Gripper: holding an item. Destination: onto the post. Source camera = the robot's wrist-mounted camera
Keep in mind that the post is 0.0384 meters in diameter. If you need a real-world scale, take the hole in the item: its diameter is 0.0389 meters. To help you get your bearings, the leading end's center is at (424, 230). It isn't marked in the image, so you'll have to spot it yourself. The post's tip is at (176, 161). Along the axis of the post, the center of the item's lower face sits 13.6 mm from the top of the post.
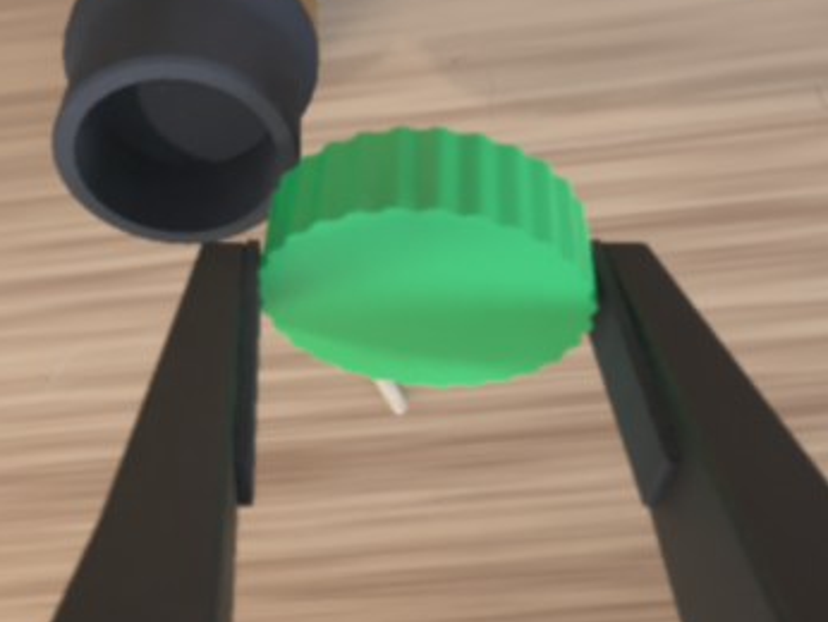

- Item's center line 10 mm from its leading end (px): (421, 291)
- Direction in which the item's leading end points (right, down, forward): [0.13, -0.73, 0.67]
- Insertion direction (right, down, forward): [0.00, -0.62, 0.79]

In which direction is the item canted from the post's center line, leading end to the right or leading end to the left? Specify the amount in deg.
Right, 8 degrees

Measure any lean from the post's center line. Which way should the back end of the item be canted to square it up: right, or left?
It should be canted right.

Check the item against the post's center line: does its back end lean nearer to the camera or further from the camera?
Further

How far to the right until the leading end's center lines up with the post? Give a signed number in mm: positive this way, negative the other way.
-36.6

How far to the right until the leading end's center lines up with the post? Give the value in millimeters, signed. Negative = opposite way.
-36.6

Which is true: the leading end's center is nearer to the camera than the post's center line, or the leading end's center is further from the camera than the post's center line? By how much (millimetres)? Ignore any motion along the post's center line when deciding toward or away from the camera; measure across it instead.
Further, 1.3 mm

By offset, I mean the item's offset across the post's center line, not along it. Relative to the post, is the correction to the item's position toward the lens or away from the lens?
Toward the lens
